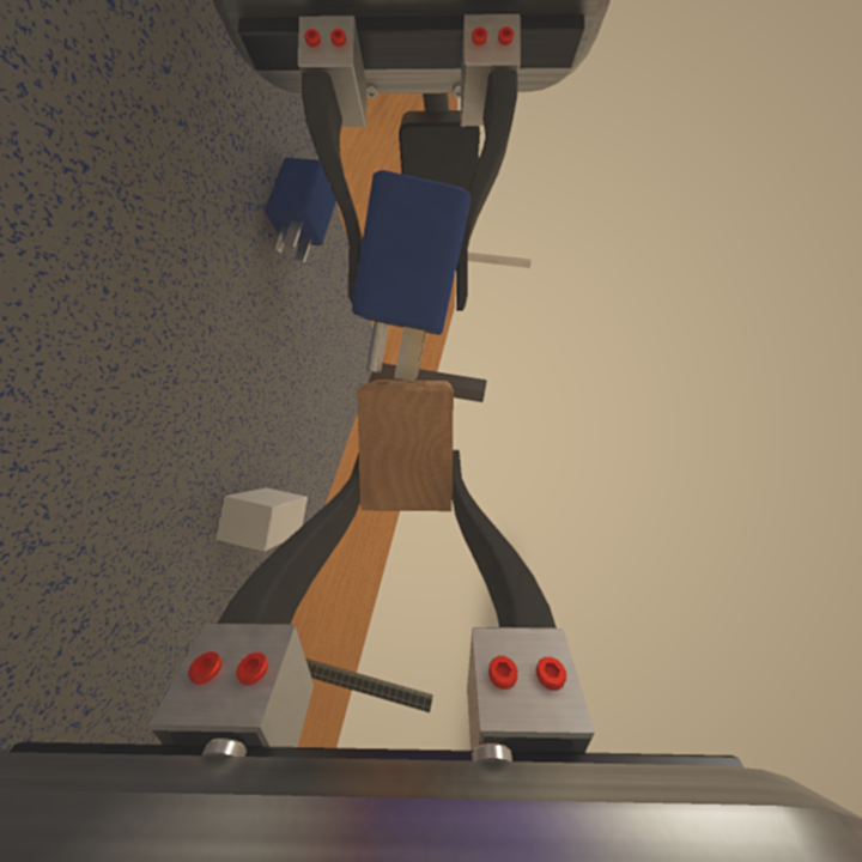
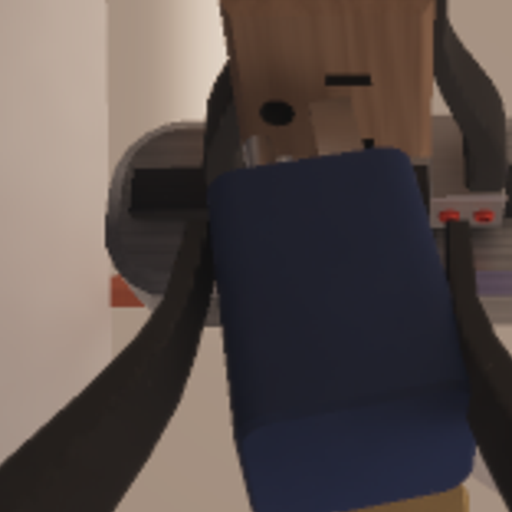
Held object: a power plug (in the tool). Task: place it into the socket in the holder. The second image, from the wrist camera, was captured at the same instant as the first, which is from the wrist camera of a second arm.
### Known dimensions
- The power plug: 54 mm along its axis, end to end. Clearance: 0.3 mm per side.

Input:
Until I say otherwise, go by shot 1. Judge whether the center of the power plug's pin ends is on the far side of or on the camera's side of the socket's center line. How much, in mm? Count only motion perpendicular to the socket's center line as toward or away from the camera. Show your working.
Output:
Shot 1: tip at (390, 375), socket at (400, 383)
Shot 2: tip at (297, 137), socket at (316, 113)
Let g be the gap along the axis, d the offset away from shot 1's camera, and s the offset to the right in shot 1
s ≈ -3.1 mm
In shot 1 it looks 2.4 mm out along the axis: 1.0 g + 0.06 d = 2.4
In shot 2 it looks 3.9 mm out along the axis: 0.67 g - 0.72 d - 0.17 s = 3.9
Solving: g = 2.5 mm, d = -2.3 mm
=> 2.3 mm to the camera's side
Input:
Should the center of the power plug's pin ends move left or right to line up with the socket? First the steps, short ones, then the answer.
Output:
Tip at (390, 375), socket at (400, 383)
Gap along the axis ≈ 2.6 mm
Pushed straight in, it lands at (390, 383)
Its miss has a component of 9.4 px left
Scale that way ≈ 3.02 px/mm
Offset = 9.4 / 3.02 = 3.1 mm
=> Right
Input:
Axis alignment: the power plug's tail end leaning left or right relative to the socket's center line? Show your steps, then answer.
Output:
Tip at (390, 375)
50 mm back along its center line: (421, 211)
If it were straight, that would be at (387, 208)
The difference has a component of 33.1 px right
At about 3.33 px/mm, that's 33.1 / 3.33 = 9.9 mm
Its tail end leans asin(9.9 / 50) = 11° that way, so its tip points left
=> Right
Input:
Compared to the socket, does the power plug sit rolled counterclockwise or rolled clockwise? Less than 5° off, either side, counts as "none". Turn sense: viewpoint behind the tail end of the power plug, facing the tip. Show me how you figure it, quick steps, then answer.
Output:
Across its tip, its midline runs from (366, 370) to (415, 380)
Matched to the socket, that would run from (366, 370) to (415, 380)
So it's rolled about 0°
=> none
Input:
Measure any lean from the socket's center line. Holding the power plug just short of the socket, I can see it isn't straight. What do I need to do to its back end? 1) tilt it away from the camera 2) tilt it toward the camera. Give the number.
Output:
1
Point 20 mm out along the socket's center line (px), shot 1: (399, 321)
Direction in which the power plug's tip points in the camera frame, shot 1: [-0.21, 0.96, 0.21]
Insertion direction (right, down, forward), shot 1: [0.00, 0.98, 0.18]
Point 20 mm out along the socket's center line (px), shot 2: (308, 211)
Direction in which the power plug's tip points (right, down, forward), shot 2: [-0.20, -0.72, 0.66]
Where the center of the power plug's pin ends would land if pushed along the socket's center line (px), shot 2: (298, 126)
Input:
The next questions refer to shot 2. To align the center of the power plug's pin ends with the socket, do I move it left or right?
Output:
Right
